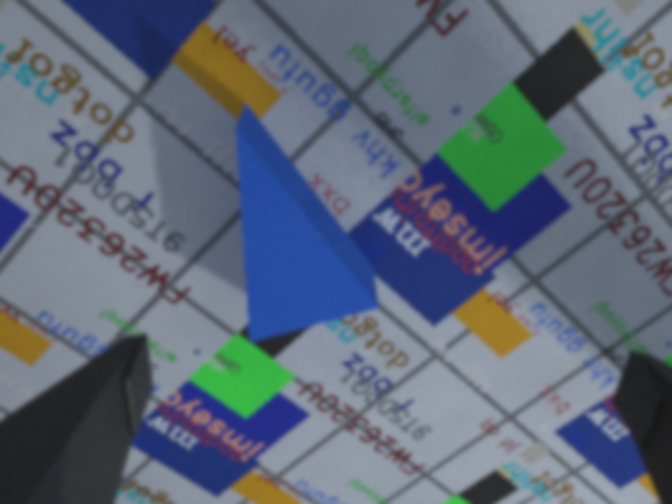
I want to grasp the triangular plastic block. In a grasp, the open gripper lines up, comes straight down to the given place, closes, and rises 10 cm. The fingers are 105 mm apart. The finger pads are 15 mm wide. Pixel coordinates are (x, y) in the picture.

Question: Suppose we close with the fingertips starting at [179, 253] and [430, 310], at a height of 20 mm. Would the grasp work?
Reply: Yes.
